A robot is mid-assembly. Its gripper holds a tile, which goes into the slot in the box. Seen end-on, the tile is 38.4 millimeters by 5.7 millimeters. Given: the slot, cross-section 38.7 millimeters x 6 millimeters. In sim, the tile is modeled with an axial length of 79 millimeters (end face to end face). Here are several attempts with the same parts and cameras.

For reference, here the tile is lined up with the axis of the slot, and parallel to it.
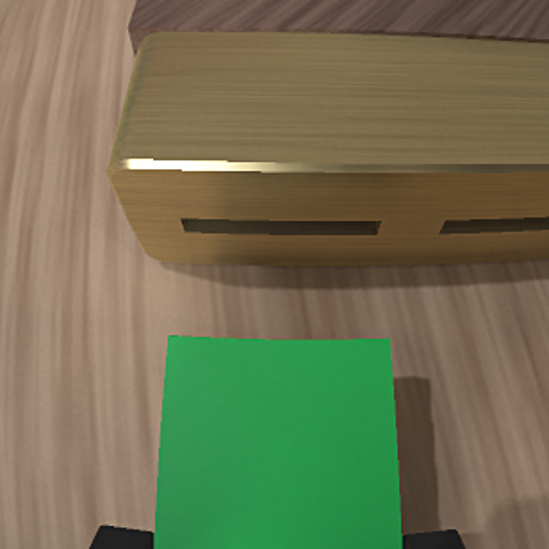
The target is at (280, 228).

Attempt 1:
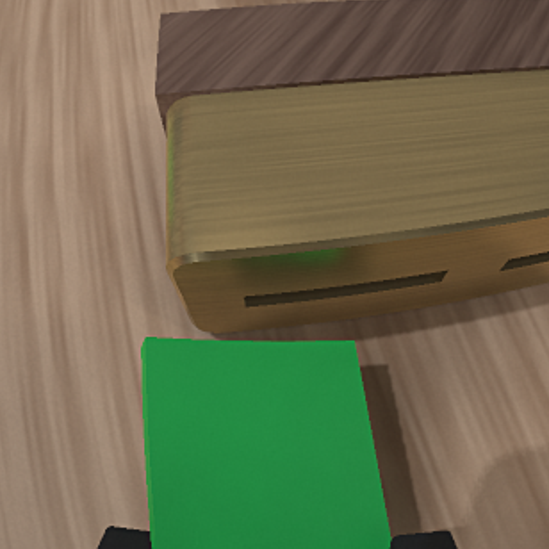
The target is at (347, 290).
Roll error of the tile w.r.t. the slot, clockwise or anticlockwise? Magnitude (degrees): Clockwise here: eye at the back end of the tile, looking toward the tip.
Clockwise, 20.4°
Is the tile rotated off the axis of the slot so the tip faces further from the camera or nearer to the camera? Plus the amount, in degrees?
Further, 1.5°
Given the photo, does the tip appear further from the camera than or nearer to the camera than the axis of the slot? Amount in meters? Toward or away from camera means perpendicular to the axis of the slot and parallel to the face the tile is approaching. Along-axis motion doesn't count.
Nearer, 0.002 m
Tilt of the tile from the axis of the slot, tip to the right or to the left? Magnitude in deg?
0.0°

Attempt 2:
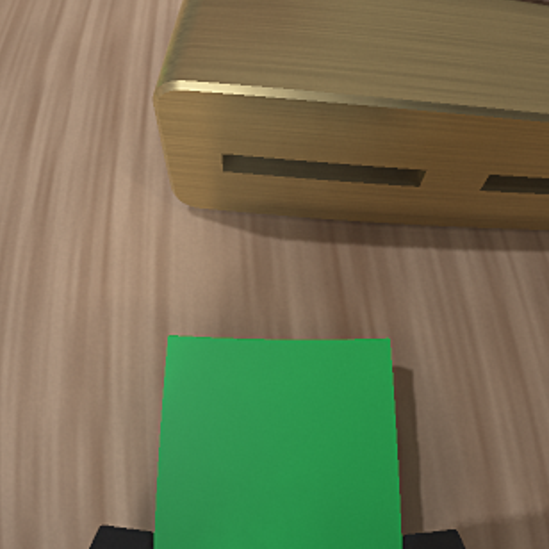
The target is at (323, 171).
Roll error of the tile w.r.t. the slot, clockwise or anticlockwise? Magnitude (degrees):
Anticlockwise, 2.6°
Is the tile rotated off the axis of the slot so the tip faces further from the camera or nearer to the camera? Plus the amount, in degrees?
Nearer, 0.3°
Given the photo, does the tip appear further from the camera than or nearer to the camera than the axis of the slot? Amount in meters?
Further, 0.009 m
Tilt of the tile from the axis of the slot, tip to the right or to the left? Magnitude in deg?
Left, 3.0°

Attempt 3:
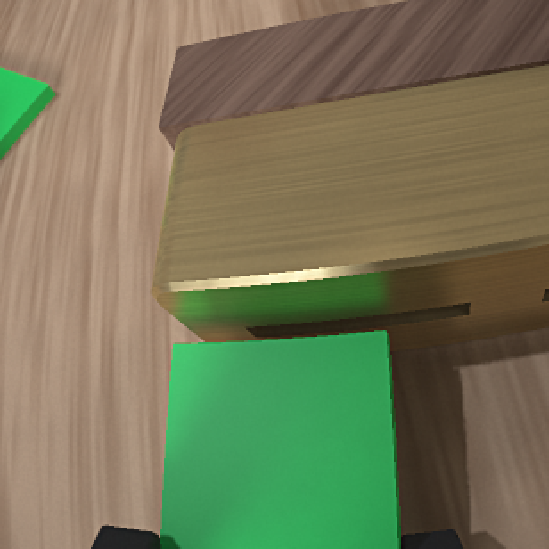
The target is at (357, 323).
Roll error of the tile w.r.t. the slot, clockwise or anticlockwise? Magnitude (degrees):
Clockwise, 0.6°
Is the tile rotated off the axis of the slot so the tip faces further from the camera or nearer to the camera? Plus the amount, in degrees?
Nearer, 2.7°
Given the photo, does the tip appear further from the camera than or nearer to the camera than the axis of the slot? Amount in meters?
Further, 0.003 m
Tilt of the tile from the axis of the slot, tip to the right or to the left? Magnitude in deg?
Left, 0.5°
